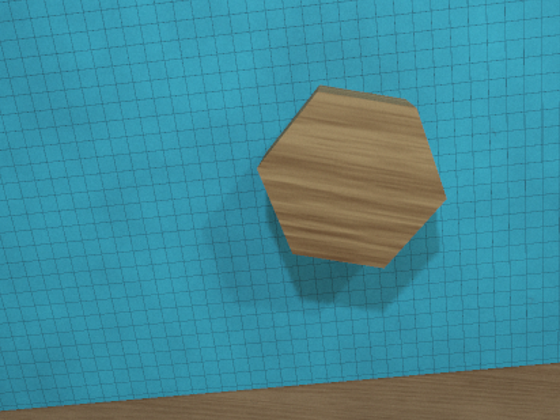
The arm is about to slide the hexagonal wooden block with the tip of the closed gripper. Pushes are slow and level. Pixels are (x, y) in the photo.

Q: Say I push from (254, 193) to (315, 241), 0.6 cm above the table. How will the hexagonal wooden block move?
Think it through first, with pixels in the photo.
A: In the photo, it goes mostly right.
The center of mass is at (350, 173). Projected to the push's height, it's at (350, 167).
The push's line passes below the center of mass.
Pushing right, below the center of mass, turns it counterclockwise.
Answer: It slides, and turns counterclockwise by about 20° (seen from above).
